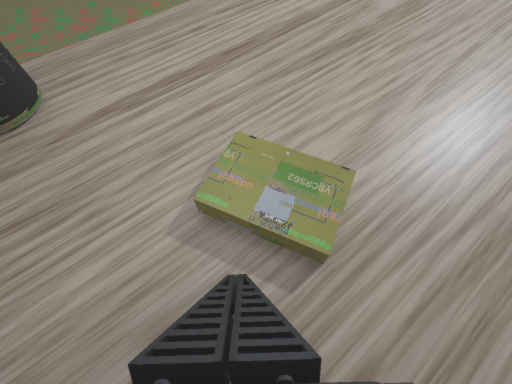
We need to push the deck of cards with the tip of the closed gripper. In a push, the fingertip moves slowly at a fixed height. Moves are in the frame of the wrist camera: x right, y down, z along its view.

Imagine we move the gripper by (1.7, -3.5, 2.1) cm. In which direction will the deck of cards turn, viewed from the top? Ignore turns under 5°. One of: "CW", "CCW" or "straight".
straight

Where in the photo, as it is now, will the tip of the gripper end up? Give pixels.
(268, 208)

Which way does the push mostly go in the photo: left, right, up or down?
up

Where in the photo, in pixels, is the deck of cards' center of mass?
(276, 191)

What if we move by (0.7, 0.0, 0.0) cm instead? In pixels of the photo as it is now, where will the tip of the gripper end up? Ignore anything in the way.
(251, 279)

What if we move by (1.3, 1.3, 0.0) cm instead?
(262, 305)

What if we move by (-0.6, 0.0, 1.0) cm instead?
(227, 273)
